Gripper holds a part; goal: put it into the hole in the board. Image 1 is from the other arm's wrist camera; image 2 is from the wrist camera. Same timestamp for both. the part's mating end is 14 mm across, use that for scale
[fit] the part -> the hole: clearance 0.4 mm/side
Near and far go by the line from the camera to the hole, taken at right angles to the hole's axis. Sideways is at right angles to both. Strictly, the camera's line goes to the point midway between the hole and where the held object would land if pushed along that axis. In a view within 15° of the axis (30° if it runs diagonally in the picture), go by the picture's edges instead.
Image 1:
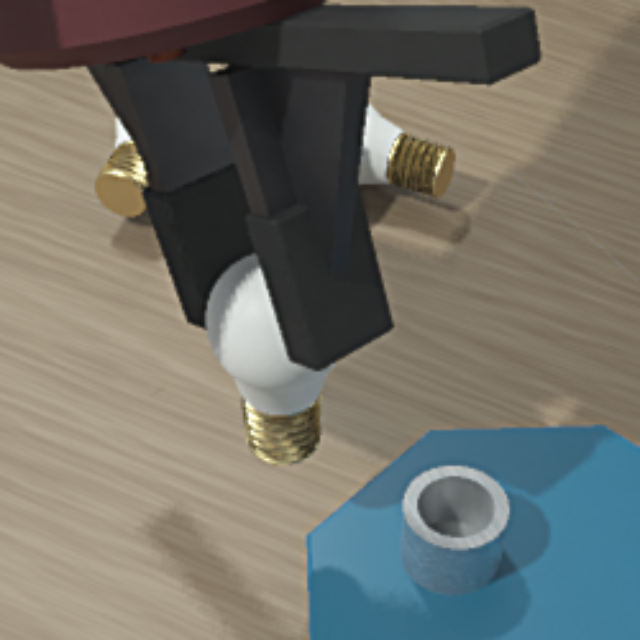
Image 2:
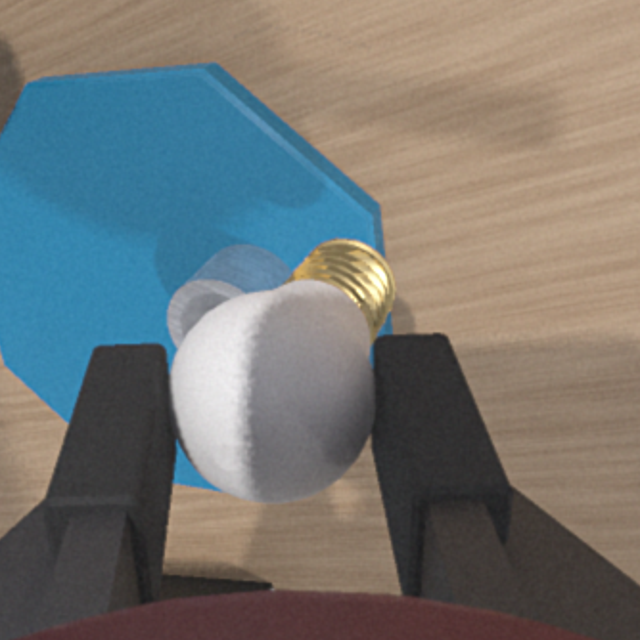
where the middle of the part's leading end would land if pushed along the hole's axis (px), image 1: (285, 475)
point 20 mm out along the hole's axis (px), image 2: (163, 395)
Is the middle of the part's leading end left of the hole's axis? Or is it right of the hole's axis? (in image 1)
left
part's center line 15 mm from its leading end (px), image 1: (280, 381)
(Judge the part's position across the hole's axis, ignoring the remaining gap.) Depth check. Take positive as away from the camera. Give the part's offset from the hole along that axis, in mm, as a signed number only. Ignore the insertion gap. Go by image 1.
+6.4
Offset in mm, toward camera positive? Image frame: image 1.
-6.4 mm
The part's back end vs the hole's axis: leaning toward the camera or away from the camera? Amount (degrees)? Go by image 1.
toward, 1 degree
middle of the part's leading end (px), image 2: (349, 281)
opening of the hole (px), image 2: (218, 331)
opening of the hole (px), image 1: (456, 506)
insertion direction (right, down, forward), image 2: [0.40, -0.38, 0.83]
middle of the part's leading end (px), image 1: (283, 438)
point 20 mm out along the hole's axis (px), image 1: (464, 435)
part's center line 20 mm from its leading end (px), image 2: (299, 353)
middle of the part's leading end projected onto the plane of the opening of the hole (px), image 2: (369, 250)
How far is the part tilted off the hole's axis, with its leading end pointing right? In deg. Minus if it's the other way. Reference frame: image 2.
1
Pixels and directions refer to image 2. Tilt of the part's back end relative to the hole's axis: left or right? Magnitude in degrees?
left, 1 degree
